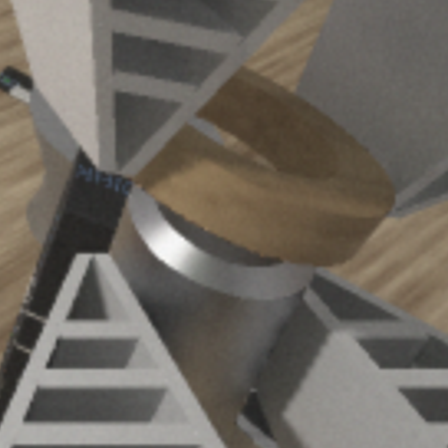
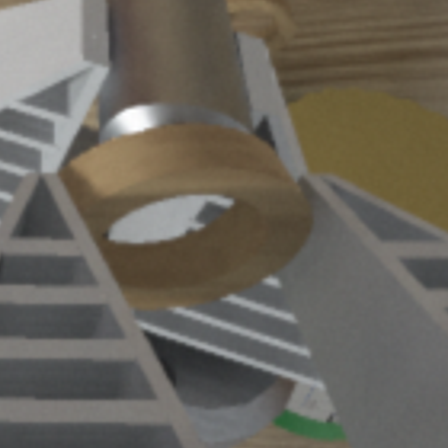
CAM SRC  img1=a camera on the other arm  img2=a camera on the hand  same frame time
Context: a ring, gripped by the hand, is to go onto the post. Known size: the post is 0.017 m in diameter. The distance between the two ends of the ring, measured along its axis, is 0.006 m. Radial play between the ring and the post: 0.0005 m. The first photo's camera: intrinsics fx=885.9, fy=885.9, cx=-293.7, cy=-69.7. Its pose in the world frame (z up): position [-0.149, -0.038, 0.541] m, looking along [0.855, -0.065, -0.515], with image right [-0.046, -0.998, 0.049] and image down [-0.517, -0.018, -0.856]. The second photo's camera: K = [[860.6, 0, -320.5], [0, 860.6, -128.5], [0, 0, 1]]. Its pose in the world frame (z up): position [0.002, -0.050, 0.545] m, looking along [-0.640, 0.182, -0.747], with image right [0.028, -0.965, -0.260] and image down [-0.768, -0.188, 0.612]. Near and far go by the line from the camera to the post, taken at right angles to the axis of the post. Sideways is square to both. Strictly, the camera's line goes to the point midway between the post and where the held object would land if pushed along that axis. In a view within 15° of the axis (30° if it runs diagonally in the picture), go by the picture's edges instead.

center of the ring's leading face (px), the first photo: (206, 160)
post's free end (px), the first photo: (225, 212)
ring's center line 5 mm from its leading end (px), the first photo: (233, 119)
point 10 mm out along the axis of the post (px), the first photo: (256, 139)
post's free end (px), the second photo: (178, 162)
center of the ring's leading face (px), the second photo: (157, 197)
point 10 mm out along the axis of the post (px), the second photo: (188, 238)
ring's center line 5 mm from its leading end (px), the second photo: (176, 237)
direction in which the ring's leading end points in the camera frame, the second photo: [0.02, -0.57, 0.82]
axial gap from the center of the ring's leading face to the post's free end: 6 mm
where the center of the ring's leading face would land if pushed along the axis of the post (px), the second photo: (151, 150)
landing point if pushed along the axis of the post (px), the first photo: (187, 206)

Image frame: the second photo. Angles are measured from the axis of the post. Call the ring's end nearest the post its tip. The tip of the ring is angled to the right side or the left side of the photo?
It is angled to the left side.

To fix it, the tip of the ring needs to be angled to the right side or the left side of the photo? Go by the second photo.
It needs to be angled to the right side.

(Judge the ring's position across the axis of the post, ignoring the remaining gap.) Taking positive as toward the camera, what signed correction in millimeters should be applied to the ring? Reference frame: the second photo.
-2 mm

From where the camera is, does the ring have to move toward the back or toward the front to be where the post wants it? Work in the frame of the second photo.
back

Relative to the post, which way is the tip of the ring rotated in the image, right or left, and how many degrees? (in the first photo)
Left, 9 degrees

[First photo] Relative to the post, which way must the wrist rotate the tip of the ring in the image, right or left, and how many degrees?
Right, 9 degrees
